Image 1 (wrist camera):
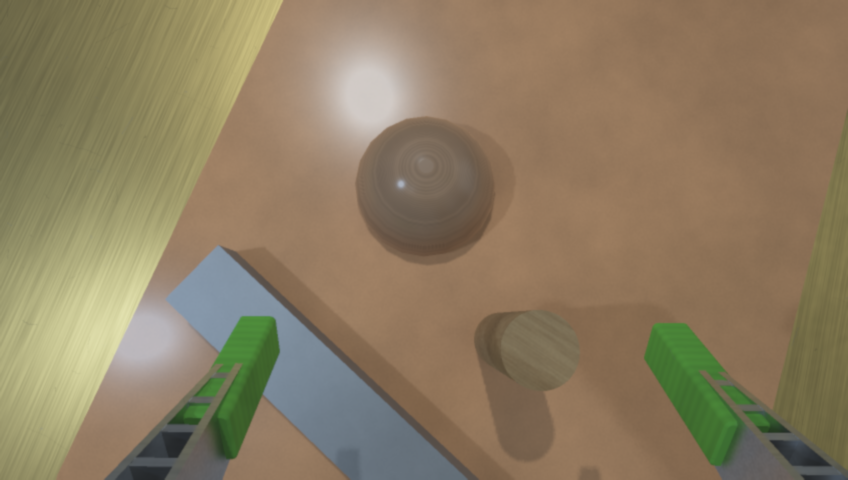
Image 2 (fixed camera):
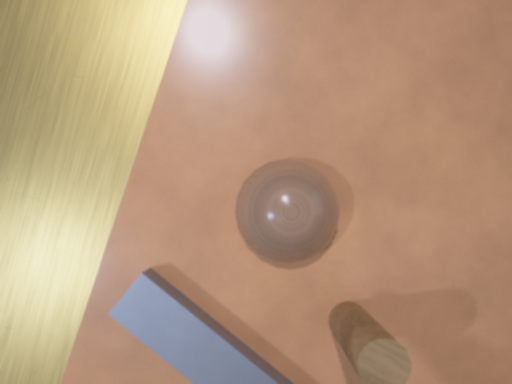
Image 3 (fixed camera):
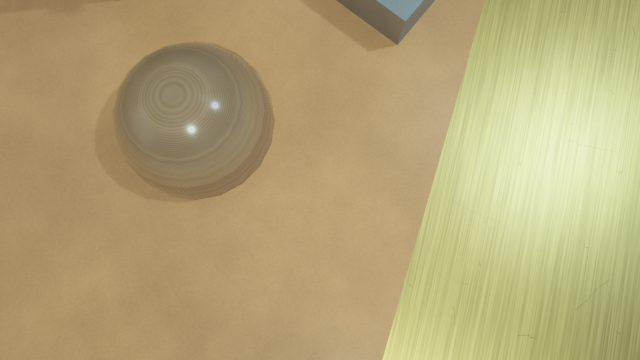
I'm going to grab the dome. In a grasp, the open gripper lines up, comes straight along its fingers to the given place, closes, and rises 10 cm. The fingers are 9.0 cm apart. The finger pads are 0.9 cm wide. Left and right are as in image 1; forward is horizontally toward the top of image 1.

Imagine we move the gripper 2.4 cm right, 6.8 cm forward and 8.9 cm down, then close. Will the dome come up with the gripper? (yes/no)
no

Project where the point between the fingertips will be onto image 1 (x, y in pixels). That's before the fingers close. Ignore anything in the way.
(495, 175)

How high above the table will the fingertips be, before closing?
2.3 cm

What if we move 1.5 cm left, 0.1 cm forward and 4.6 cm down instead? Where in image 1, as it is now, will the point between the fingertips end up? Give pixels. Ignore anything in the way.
(406, 328)

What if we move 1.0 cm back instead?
(464, 381)

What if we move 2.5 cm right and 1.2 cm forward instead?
(565, 287)

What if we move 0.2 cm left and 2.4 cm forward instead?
(453, 241)

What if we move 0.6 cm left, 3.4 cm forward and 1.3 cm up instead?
(441, 187)

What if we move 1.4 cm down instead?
(458, 335)

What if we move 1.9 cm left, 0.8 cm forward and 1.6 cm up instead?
(380, 304)

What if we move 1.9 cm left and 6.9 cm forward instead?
(389, 74)
